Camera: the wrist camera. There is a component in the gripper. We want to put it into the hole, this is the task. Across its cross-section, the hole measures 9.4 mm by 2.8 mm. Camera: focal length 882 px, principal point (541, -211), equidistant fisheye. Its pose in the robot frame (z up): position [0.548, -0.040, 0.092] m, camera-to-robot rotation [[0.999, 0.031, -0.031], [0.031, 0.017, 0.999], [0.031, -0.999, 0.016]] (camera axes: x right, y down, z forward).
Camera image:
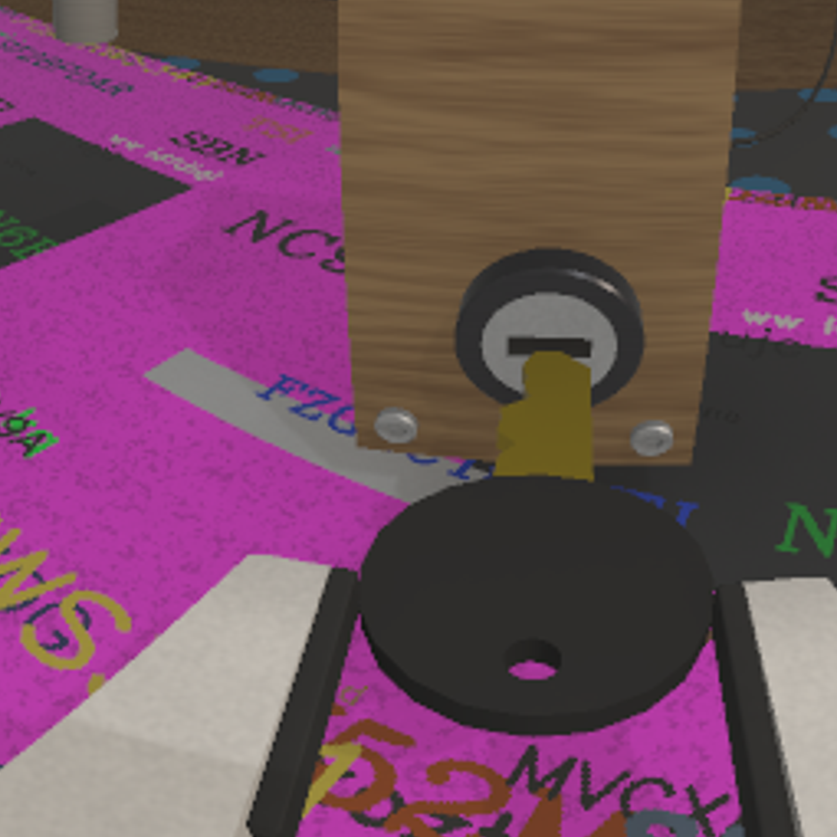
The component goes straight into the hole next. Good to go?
Yes. It's lined up and straight, so guide it straight in.
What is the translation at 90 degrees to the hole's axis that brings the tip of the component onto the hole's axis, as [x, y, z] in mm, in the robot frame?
[0.1, 0.0, 0.1]
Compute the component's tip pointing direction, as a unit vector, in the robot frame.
[0.00, 1.00, 0.00]
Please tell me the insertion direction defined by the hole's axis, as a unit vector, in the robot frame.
[0.00, 1.00, 0.00]
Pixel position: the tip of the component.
(547, 359)
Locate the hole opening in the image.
(549, 347)
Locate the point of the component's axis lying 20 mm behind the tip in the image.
(542, 479)
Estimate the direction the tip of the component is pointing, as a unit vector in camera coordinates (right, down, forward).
[0.03, 0.02, 1.00]
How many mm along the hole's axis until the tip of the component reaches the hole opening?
2.3 mm
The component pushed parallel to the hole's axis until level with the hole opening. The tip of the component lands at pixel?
(548, 347)
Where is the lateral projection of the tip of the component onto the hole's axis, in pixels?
(548, 358)
